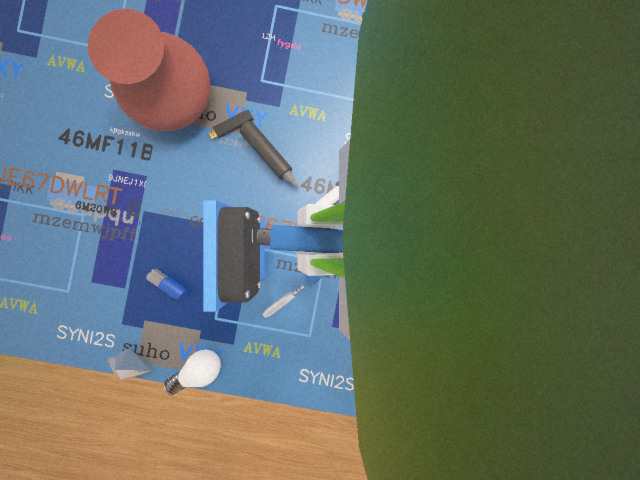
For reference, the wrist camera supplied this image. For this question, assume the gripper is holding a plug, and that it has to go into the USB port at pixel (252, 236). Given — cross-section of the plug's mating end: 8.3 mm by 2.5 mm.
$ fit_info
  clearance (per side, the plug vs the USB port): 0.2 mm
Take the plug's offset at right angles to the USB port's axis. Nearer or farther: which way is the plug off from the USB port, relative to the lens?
Nearer

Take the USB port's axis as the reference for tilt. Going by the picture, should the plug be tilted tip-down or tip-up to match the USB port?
tip-down

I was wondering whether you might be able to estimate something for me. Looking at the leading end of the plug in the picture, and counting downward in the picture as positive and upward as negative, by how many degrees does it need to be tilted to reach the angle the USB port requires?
+3.3°
